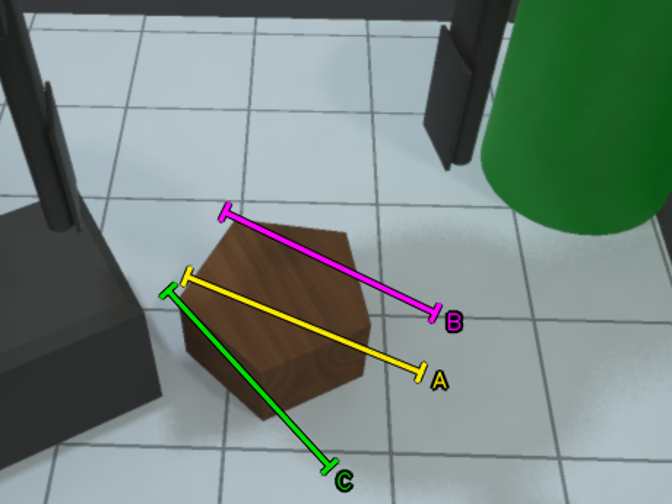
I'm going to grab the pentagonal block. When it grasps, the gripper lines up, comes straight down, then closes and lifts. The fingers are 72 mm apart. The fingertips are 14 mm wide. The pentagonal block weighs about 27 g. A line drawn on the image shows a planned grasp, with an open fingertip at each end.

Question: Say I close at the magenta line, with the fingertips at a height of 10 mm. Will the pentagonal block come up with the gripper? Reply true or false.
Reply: false
